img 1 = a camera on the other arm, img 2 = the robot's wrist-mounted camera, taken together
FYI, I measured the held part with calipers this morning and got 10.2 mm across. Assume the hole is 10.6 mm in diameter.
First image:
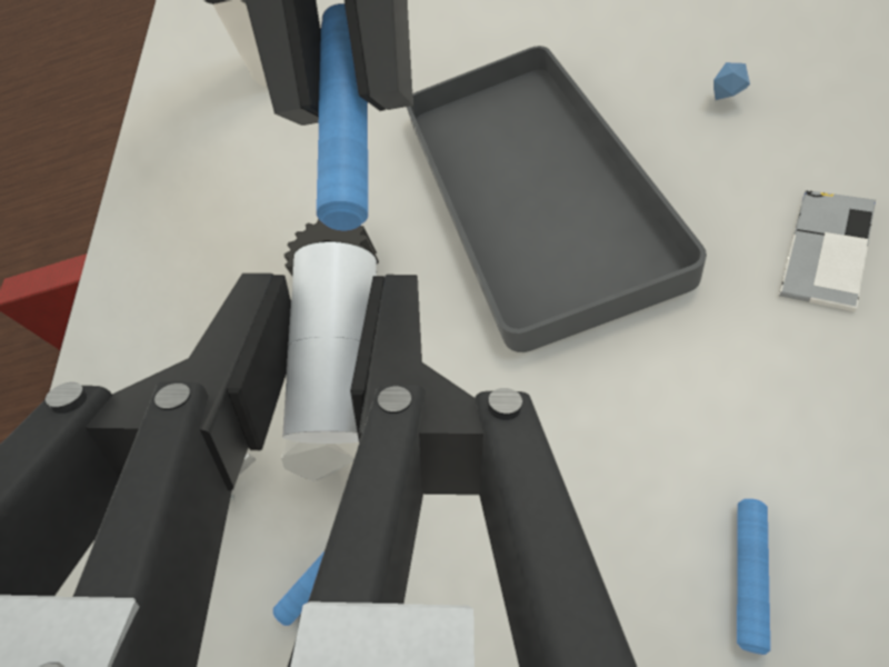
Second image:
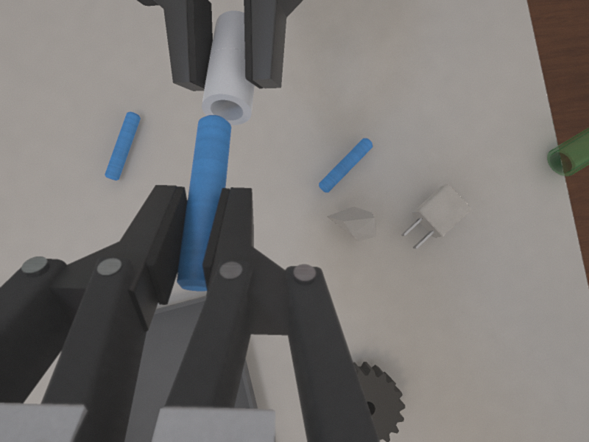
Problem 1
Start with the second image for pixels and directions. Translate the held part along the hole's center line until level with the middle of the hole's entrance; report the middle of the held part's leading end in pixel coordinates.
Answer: (218, 103)

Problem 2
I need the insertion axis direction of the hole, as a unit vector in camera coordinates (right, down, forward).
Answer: [0.05, -0.93, 0.36]

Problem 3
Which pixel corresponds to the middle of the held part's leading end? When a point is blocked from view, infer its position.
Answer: (215, 121)

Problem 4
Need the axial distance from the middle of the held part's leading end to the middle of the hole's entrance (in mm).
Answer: 6.8

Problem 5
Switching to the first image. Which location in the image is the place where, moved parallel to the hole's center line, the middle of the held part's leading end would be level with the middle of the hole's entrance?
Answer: (341, 252)

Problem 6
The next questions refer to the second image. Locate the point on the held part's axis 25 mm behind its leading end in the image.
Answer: (206, 195)

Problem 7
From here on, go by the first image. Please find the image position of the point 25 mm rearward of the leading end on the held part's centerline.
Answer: (343, 116)

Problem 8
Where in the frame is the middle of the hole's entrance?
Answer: (335, 261)

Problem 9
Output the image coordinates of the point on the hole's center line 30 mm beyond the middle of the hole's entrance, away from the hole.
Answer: (341, 133)

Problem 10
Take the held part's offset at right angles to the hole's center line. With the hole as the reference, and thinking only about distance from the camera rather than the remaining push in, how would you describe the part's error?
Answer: Closer to the camera than the target

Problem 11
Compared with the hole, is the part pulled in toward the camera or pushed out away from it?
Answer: Pulled in

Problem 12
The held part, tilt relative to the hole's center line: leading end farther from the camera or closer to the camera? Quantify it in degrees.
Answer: 1 deg closer

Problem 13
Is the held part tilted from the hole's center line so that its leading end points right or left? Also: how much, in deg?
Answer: 1 deg right

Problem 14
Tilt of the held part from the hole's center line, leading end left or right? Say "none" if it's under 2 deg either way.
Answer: none

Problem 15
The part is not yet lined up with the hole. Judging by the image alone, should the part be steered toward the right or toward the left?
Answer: Toward the left

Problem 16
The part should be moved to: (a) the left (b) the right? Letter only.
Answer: a

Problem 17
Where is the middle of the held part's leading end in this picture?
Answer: (342, 221)

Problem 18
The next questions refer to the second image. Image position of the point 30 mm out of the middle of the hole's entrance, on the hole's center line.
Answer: (215, 194)

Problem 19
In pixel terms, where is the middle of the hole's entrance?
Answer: (226, 110)

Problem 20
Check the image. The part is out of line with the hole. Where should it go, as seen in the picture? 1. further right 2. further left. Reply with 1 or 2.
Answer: 1

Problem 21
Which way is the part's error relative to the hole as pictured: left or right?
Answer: Left
